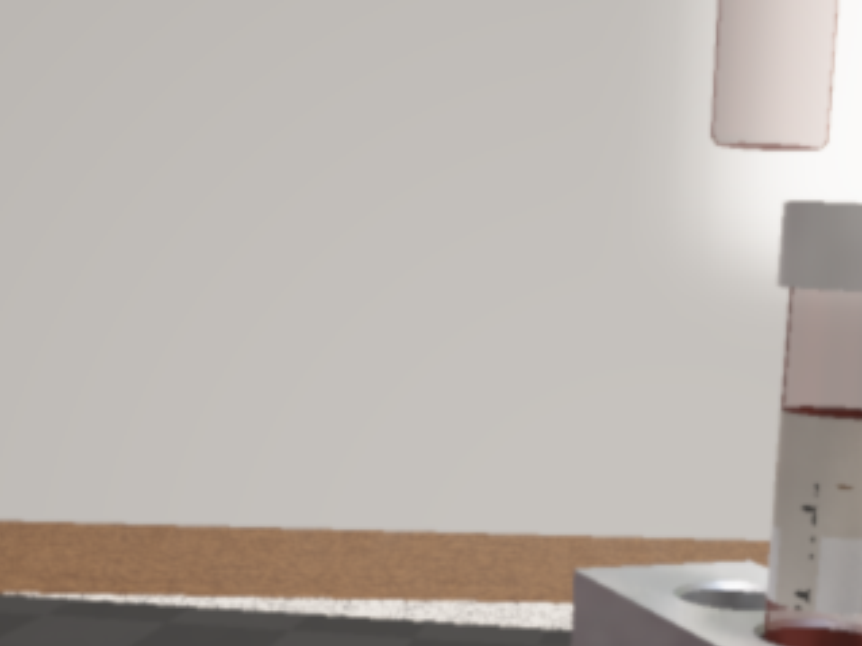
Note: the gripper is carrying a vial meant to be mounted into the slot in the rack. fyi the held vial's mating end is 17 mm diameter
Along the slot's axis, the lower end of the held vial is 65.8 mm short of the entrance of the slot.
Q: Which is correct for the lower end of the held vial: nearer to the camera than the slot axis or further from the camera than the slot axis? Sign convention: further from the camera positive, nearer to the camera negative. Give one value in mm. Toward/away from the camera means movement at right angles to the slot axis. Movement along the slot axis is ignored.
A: 0.0

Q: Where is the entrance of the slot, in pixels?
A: [737, 595]

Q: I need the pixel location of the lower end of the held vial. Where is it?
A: [769, 147]

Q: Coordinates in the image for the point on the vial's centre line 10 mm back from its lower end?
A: [773, 72]

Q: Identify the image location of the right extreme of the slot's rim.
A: [796, 599]

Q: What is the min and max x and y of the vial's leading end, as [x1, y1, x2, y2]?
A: [716, 142, 822, 151]

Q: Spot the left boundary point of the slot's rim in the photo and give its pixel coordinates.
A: [679, 591]

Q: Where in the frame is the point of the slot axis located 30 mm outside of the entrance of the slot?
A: [751, 399]

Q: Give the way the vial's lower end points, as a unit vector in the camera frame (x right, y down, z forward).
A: [-0.05, 0.97, 0.25]

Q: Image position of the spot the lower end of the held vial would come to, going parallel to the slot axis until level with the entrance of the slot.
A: [738, 595]

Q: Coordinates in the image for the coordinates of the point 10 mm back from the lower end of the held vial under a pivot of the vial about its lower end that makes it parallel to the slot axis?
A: [774, 73]
